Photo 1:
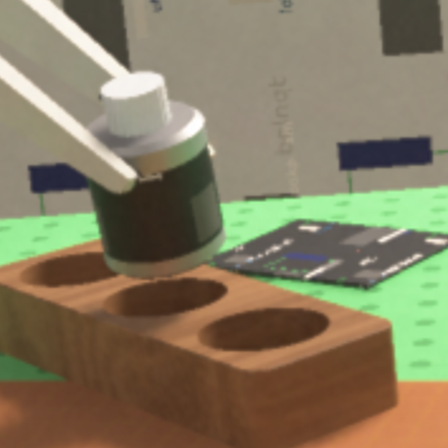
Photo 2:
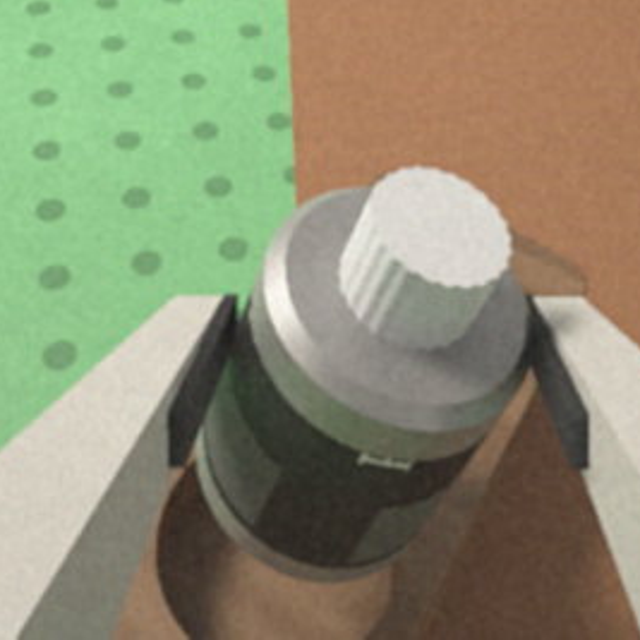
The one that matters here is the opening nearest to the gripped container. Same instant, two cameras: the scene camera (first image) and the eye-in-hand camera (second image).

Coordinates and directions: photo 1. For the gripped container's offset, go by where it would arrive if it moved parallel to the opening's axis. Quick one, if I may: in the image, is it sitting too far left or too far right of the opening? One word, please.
right
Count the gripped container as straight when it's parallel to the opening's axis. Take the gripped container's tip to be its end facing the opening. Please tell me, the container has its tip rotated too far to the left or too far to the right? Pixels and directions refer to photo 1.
Too far to the right.
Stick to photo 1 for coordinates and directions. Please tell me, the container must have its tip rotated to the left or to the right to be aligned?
To the left.
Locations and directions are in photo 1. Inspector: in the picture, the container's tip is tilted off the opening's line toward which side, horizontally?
Right
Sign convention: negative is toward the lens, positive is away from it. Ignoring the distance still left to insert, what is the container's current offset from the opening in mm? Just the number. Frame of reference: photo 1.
-5.3
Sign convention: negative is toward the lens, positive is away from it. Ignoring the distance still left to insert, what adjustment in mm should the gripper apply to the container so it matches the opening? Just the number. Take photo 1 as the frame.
5.3
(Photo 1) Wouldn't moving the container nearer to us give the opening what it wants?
No
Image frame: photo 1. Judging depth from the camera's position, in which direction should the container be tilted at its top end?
Away from the camera's position
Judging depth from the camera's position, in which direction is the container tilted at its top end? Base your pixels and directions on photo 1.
Toward the camera's position
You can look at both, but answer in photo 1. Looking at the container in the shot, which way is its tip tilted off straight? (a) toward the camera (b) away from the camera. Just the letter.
b
